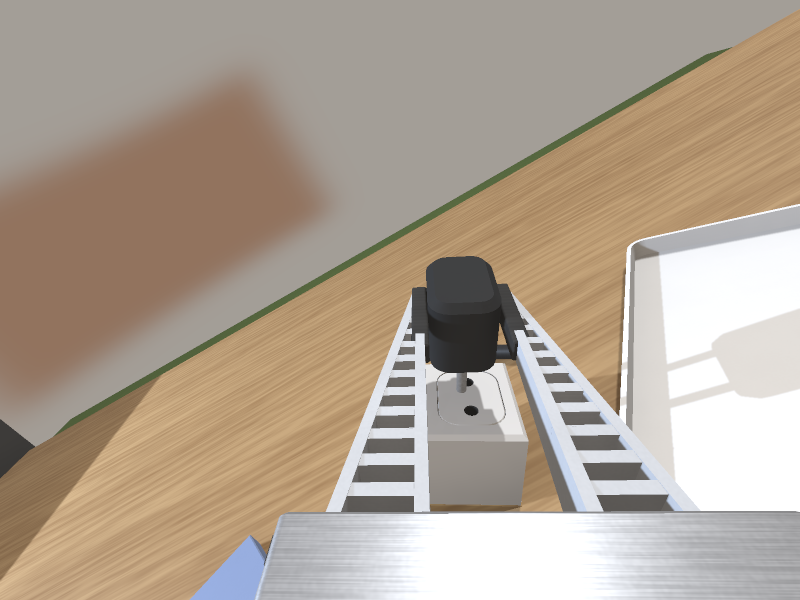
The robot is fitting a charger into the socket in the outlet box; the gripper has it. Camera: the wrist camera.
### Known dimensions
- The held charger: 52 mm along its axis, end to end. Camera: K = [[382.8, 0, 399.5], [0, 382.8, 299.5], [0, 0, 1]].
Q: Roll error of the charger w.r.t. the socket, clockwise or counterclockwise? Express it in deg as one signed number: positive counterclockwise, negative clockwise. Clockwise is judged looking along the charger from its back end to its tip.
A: 1

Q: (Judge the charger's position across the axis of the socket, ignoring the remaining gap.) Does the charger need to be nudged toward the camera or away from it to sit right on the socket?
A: Toward it

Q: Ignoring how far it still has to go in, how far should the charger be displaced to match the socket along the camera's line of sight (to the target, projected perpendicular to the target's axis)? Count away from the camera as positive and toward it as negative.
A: -4.3 mm

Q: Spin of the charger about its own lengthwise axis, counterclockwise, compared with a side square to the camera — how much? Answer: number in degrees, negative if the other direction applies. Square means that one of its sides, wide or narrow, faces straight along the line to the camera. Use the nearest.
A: 6

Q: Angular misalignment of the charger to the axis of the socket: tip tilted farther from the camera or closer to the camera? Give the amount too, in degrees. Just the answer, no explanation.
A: 9° farther

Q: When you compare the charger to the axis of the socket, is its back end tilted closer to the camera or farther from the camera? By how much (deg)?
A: 9° closer

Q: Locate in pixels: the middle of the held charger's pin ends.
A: [459, 373]

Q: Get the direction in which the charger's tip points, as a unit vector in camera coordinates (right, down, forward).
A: [0.08, 0.80, 0.59]

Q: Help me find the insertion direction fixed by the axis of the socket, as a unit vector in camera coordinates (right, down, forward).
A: [0.06, 0.89, 0.45]

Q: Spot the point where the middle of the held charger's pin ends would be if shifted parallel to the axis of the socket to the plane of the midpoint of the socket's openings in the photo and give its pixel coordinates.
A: [459, 388]
